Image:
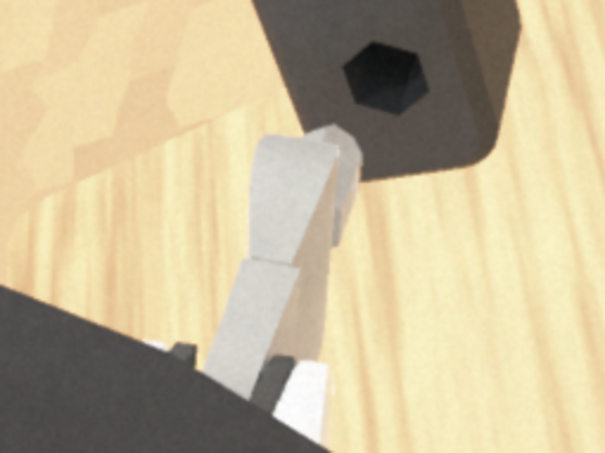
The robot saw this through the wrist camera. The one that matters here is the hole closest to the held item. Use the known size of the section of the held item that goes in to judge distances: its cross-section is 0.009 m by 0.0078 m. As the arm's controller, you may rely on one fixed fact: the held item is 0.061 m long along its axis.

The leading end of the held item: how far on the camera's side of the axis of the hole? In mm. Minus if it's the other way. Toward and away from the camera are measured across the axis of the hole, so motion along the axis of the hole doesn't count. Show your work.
Tip at (332, 144), hole at (385, 78)
Gap along the axis ≈ 8.3 mm
Pushed straight in, it lands at (347, 96)
Its miss has a component of 27.7 px further from the camera
Scale that way ≈ 7.58 px/mm
Offset = 27.7 / 7.58 = 3.7 mm
=> -3.7
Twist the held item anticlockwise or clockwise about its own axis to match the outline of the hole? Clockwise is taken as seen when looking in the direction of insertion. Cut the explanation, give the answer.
anticlockwise
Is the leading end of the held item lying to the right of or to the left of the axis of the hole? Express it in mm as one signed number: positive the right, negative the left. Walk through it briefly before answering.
Tip at (332, 144), hole at (385, 78)
Gap along the axis ≈ 8.3 mm
Pushed straight in, it lands at (347, 96)
Its miss has a component of 31.9 px to the left
Scale that way ≈ 9.27 px/mm
Offset = 31.9 / 9.27 = 3.4 mm
=> -3.4
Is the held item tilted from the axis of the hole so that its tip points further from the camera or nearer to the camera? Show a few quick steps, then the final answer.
Tip at (332, 144)
30 mm back along its center line: (261, 327)
If it were straight, that would be at (272, 340)
The difference has a component of 9.1 px nearer to the camera
At about 7.35 px/mm, that's 9.1 / 7.35 = 1.2 mm
Its rear end leans asin(1.2 / 30) = 2° that way, so its tip points further from the camera
=> further
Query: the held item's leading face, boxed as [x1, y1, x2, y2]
[312, 125, 353, 162]
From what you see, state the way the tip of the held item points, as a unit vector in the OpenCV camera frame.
[0.26, -0.72, 0.65]
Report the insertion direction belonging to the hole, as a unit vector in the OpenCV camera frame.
[0.23, -0.76, 0.61]
